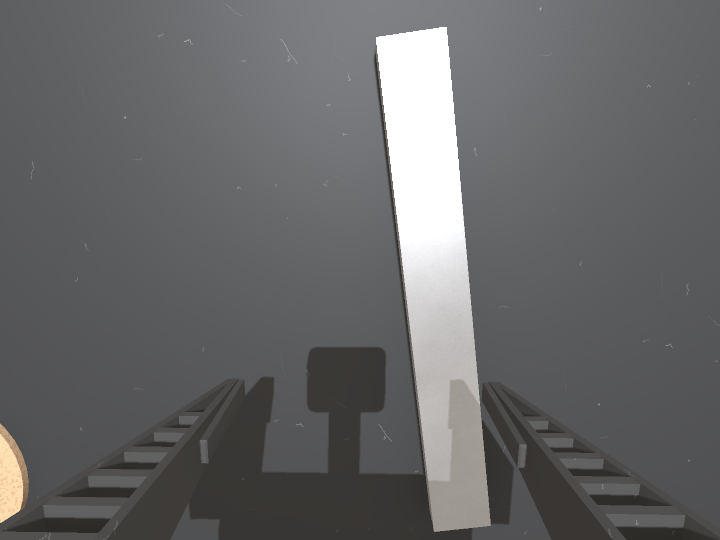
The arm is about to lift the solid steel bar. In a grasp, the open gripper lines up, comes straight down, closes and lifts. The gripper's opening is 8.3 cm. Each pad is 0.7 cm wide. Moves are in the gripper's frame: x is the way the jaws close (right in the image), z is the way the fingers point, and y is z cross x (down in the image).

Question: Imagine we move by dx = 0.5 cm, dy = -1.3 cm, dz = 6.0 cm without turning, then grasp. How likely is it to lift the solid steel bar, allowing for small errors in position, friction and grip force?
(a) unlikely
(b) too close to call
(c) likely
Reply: a
